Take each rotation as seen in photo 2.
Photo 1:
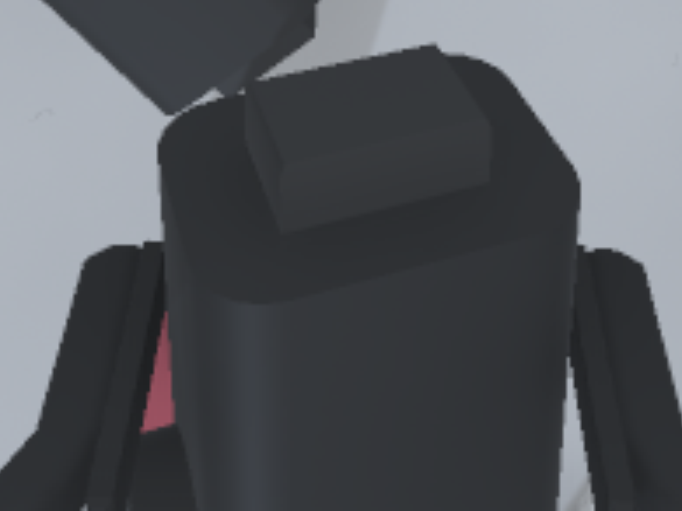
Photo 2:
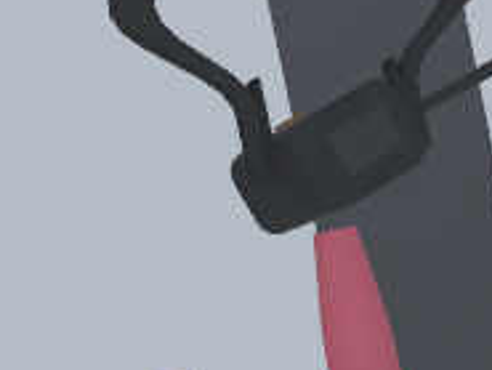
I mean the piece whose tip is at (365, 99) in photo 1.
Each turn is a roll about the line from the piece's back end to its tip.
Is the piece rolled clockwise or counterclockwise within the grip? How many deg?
counterclockwise, 20°
